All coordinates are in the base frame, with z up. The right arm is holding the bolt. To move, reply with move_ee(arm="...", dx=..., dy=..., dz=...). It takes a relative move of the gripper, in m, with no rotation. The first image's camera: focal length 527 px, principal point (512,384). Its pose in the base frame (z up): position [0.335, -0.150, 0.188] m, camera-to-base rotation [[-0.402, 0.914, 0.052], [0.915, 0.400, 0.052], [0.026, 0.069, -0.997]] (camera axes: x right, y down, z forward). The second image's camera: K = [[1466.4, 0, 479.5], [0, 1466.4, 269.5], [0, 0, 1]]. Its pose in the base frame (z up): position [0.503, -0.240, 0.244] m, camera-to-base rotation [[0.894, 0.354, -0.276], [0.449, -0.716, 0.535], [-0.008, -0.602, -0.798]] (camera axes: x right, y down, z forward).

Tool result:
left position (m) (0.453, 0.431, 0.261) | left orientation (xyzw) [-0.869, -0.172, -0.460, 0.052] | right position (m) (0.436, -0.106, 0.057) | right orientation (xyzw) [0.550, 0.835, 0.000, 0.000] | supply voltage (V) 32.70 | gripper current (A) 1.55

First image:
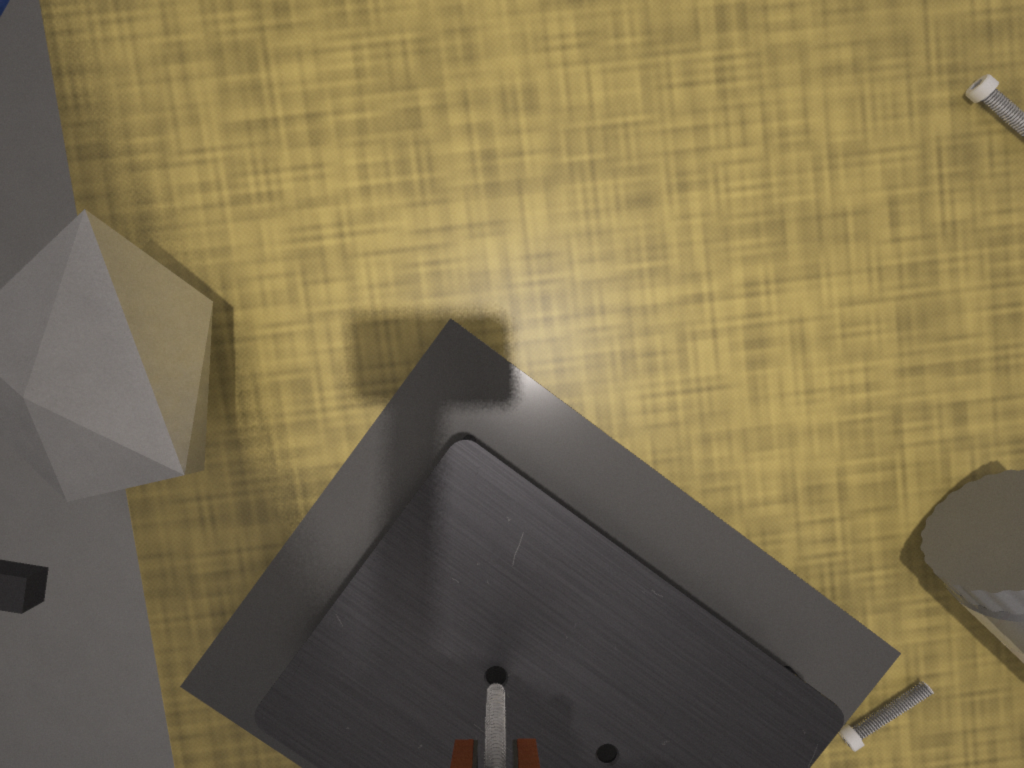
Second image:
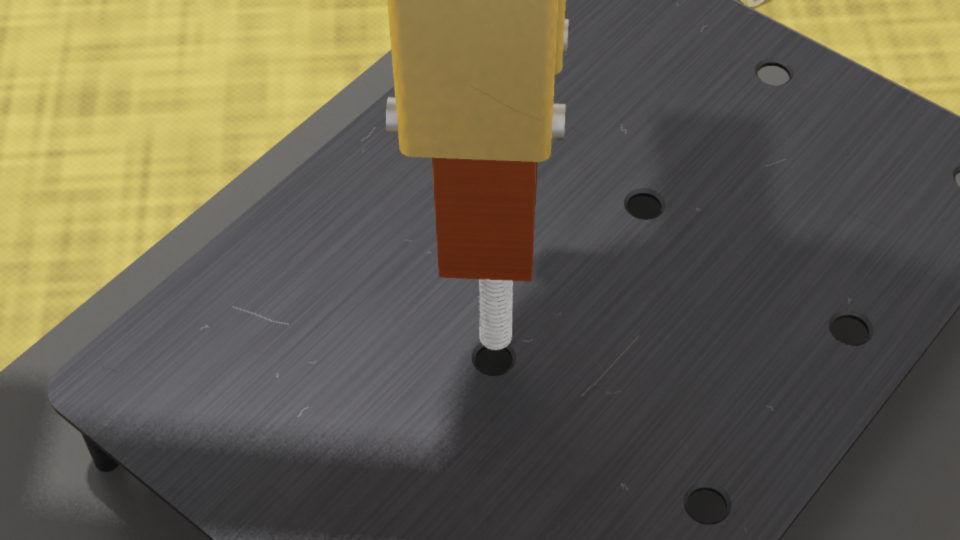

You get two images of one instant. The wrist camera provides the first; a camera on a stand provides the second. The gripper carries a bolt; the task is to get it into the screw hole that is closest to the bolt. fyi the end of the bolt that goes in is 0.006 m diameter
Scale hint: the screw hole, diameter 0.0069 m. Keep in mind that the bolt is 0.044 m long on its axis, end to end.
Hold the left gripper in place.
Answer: move_ee(arm="left", dx=0.000, dy=0.000, dz=0.000)
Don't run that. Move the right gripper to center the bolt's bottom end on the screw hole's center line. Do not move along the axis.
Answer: move_ee(arm="right", dx=0.000, dy=0.000, dz=0.000)
